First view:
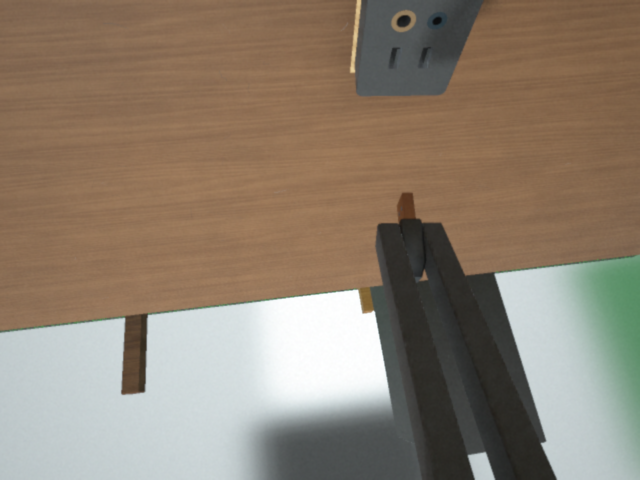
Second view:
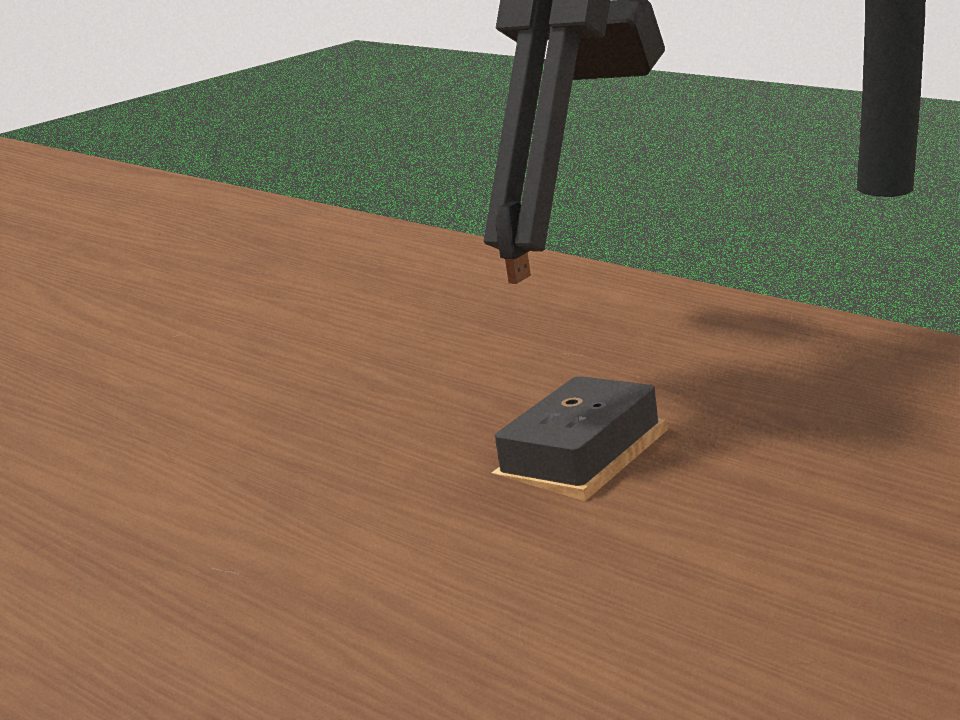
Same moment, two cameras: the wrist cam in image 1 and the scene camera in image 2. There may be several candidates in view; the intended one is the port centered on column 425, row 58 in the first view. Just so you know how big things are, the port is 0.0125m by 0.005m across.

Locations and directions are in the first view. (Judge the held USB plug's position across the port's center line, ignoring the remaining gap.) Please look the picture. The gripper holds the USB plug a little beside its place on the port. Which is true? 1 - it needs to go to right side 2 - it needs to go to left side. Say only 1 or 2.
1

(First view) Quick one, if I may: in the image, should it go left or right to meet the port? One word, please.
right

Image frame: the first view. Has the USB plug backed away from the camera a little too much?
Yes

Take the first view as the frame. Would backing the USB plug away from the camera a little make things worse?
Yes
